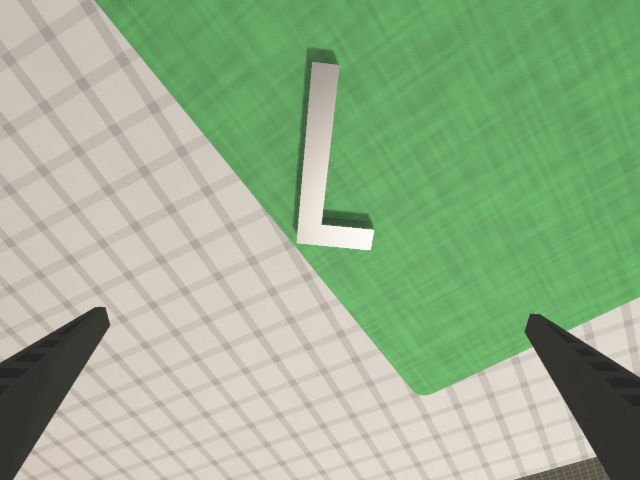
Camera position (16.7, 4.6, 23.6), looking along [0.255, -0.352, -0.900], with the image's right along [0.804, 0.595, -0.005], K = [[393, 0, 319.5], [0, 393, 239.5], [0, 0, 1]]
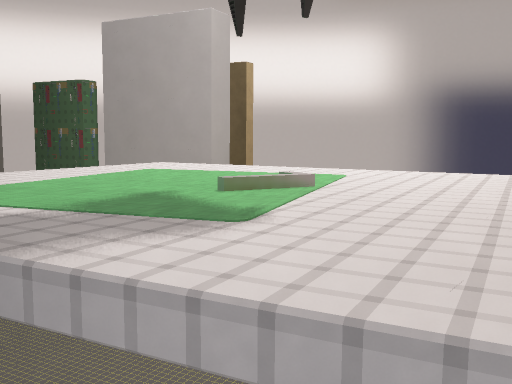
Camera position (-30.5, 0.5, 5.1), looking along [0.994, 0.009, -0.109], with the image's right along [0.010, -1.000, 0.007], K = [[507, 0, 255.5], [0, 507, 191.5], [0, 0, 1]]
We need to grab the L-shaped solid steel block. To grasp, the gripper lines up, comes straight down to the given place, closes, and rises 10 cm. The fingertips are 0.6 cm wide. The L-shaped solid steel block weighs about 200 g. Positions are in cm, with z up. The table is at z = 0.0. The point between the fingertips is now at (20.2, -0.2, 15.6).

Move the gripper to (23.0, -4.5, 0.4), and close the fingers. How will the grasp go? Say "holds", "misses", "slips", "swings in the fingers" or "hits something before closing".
slips
